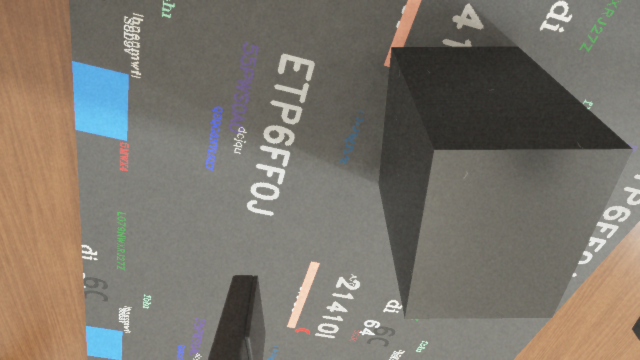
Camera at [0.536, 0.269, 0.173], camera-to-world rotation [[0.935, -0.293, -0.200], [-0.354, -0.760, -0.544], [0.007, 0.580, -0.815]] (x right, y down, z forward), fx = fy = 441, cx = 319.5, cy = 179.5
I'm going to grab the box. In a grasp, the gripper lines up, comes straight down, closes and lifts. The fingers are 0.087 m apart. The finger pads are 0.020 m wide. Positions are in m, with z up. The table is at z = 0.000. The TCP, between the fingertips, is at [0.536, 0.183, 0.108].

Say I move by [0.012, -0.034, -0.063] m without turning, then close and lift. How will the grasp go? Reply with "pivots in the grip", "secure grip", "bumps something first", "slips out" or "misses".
secure grip
